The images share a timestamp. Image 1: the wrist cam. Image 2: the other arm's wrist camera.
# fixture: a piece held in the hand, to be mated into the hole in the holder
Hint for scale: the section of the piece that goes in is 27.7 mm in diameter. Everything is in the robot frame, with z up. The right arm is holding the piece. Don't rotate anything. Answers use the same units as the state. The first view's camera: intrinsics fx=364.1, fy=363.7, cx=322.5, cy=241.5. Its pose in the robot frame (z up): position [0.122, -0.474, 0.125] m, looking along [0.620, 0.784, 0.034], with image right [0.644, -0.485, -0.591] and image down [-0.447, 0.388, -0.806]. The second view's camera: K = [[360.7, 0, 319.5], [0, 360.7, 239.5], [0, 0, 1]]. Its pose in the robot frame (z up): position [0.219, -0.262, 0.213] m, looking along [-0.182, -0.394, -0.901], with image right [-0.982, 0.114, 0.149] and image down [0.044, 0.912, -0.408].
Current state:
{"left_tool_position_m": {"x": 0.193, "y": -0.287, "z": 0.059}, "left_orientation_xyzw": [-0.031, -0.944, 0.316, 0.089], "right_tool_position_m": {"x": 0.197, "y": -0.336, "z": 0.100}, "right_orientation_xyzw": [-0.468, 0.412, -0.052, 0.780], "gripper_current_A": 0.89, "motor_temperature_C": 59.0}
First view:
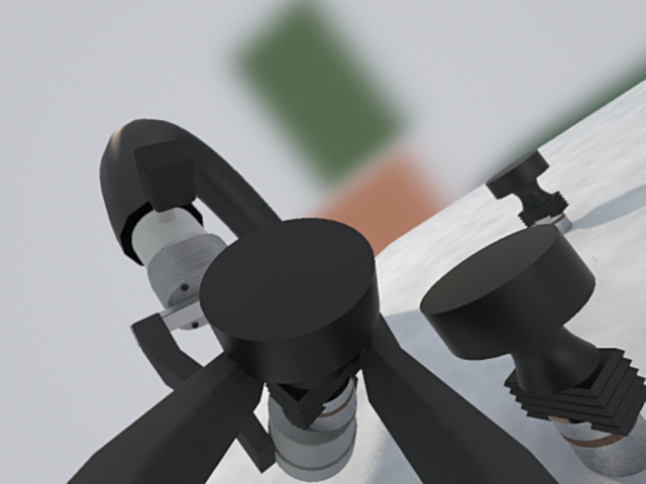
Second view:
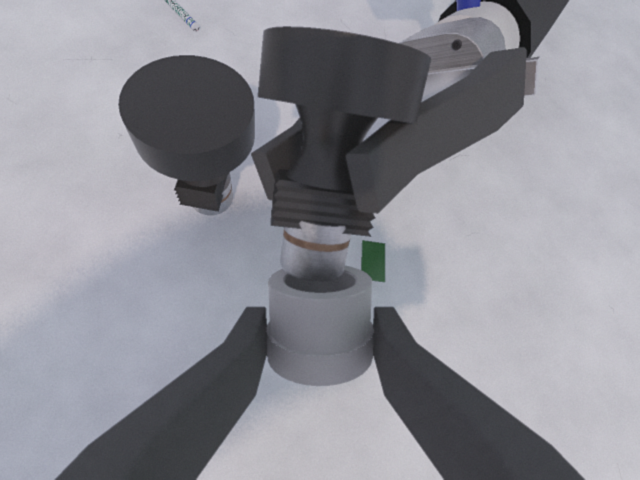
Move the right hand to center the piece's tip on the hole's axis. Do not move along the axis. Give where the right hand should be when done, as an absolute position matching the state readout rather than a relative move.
{"x": 0.195, "y": -0.331, "z": 0.106}
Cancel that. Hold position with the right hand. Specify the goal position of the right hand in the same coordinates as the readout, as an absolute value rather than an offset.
{"x": 0.197, "y": -0.336, "z": 0.100}
